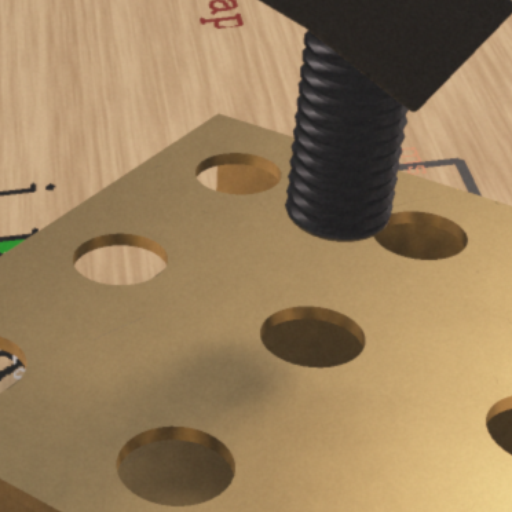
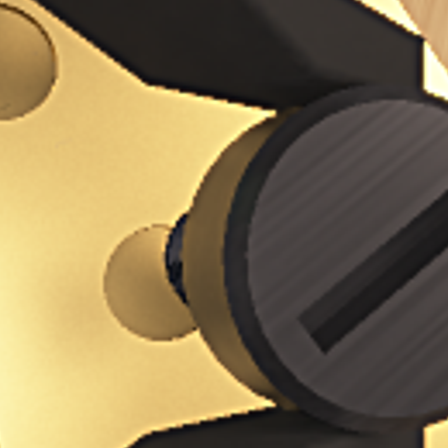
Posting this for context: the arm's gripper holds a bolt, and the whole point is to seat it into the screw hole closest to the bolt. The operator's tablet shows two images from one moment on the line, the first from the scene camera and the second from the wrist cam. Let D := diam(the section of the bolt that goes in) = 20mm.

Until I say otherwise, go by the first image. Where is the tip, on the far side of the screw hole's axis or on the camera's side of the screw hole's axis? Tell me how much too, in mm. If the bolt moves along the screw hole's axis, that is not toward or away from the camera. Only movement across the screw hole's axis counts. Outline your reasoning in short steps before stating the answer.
The first image: tip at (337, 213), screw hole at (312, 336)
The second image: tip at (224, 258), screw hole at (162, 283)
Let g be the gap along the axis, d the offset away from the first image's camera, and s the offset to the right in the first image
s ≈ 2.6 mm
In the first image it looks 23.4 mm out along the axis: 0.81 g + 0.58 d = 23.4
In the second image it looks -0.9 mm across the axis (down is positive): -0.72 d + 0.69 s = -0.9
Solving: g = 26.2 mm, d = 3.7 mm
Answer: Far side, 3.7 mm

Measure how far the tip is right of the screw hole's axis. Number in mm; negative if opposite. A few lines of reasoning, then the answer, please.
Tip at (337, 213), screw hole at (312, 336)
Gap along the axis ≈ 26.2 mm
Pushed straight in, it lands at (326, 326)
Its miss has a component of 13.1 px right
Scale that way ≈ 5.14 px/mm
Offset = 13.1 / 5.14 = 2.5 mm
Answer: 2.5

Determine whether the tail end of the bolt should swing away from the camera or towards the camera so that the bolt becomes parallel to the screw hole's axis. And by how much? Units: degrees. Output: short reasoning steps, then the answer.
If it were straight, the bolt would be seen about 60° from end-on
It's seen about 55° from end-on
Its tail end leans 60 - 55 = 5° towards the camera, so its tip points away from the camera
Answer: Away, 5°

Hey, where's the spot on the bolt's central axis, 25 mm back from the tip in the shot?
(353, 99)

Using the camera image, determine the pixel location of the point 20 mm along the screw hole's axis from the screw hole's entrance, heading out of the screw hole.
(320, 250)

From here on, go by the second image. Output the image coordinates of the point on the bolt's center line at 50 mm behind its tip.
(331, 258)

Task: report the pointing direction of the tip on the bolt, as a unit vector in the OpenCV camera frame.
[-0.42, 0.00, 0.91]

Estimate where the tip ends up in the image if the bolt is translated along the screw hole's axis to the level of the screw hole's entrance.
(184, 271)

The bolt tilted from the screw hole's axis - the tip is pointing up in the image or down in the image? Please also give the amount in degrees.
Up, 5°

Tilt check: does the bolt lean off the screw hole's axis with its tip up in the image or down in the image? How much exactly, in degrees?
Up, 5°
